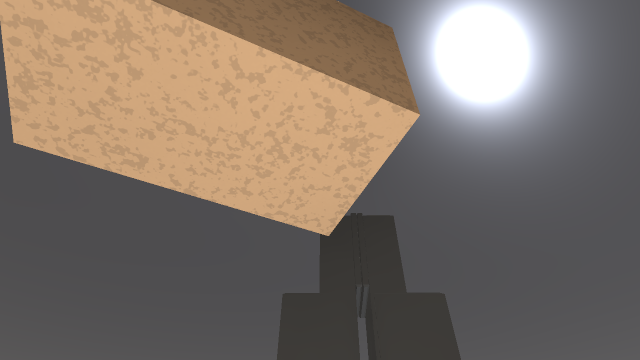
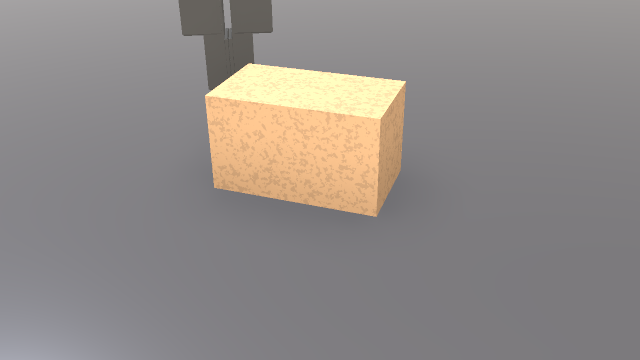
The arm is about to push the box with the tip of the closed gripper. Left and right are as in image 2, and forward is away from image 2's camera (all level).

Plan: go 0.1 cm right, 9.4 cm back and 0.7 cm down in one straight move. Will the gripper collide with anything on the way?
Yes.
